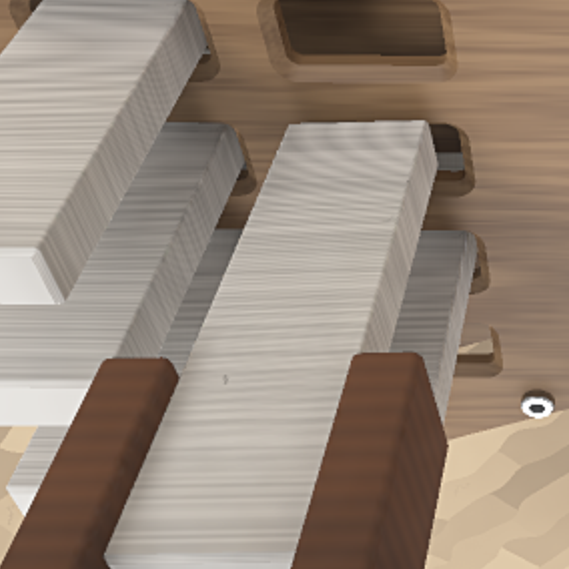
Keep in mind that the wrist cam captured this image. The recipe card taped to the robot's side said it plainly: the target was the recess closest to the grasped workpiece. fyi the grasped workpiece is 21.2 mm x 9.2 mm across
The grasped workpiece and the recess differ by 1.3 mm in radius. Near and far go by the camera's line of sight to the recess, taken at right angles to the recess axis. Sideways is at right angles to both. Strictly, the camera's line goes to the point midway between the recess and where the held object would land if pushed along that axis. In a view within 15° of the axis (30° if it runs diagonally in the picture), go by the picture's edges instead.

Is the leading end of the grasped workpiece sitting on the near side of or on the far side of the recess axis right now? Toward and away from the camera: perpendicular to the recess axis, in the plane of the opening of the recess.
near side
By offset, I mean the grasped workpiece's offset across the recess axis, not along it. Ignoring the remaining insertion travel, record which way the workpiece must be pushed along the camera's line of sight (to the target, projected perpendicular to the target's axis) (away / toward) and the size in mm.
Away, 5 mm
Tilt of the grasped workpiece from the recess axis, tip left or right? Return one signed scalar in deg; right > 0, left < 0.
0.3
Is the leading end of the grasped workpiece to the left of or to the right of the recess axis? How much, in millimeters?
4 mm left
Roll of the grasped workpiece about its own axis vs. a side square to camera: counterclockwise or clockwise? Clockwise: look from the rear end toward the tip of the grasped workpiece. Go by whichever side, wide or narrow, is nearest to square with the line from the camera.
counterclockwise
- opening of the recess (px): [385, 160]
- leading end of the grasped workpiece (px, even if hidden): [365, 142]
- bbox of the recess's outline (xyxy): [301, 130, 465, 188]
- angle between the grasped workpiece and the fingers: 0.0 degrees
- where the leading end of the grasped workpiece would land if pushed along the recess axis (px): [368, 131]
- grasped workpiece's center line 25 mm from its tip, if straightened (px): [326, 259]
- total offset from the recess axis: 6 mm
